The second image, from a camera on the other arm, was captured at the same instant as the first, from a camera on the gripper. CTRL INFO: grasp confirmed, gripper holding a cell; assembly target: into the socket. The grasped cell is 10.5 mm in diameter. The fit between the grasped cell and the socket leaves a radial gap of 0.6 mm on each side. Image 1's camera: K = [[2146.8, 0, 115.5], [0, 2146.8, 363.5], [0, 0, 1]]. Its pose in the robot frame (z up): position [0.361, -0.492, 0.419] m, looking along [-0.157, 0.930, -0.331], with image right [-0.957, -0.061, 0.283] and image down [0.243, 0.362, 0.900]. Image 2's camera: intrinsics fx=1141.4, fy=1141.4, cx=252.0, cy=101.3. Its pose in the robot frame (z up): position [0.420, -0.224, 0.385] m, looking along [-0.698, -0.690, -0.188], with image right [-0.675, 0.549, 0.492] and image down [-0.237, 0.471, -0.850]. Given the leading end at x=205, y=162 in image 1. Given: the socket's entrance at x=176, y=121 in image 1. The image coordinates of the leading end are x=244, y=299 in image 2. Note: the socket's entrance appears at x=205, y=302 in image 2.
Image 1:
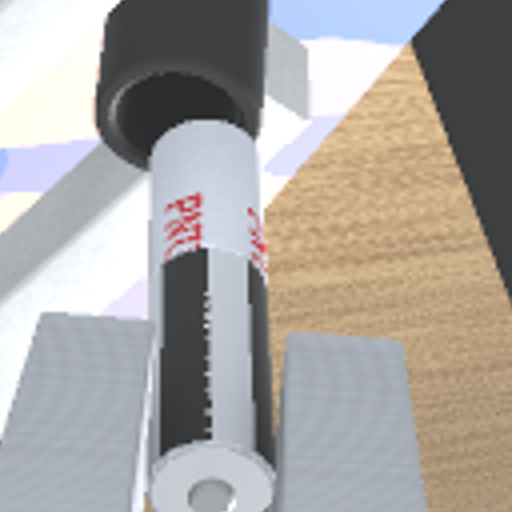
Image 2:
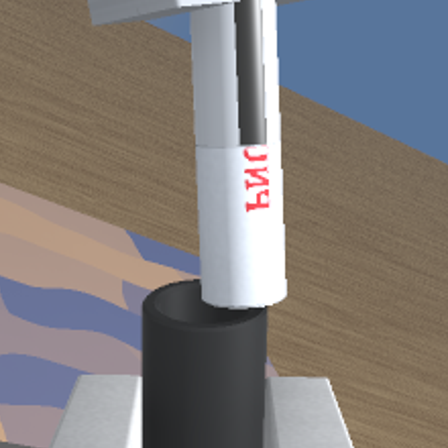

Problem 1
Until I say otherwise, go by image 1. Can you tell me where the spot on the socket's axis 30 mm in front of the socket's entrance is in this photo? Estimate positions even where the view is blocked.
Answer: x=151, y=375
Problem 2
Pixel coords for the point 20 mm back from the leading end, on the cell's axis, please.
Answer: x=207, y=298
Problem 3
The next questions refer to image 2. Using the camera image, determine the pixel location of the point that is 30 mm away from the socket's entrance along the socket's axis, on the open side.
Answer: x=210, y=67
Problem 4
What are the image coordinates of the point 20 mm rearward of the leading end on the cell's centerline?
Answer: x=237, y=138
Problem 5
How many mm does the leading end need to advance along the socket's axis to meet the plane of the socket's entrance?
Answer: 1 mm
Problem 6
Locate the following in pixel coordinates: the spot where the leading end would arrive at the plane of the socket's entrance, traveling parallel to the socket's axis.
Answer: x=243, y=307
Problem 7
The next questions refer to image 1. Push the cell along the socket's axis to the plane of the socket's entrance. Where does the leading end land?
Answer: x=206, y=154
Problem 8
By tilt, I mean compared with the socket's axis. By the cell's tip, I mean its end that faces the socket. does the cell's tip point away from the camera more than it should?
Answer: yes
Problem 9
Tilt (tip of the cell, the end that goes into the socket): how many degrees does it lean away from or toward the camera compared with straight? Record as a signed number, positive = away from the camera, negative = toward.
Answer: 11°
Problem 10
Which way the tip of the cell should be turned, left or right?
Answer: It should be turned to the right.
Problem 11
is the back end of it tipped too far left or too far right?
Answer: right
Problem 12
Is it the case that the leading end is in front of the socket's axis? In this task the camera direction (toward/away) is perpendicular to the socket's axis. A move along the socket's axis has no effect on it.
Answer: No
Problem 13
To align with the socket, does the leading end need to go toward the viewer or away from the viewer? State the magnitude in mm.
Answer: 4 mm toward
